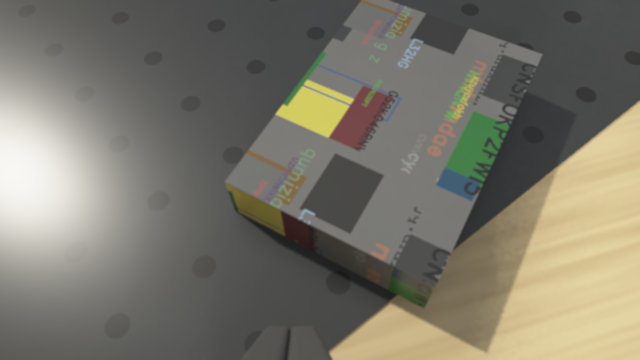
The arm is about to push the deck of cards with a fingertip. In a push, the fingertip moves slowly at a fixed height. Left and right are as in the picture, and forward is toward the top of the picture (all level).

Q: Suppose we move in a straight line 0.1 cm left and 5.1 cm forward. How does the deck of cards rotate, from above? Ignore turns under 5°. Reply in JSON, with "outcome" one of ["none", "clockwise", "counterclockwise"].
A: {"outcome": "clockwise"}
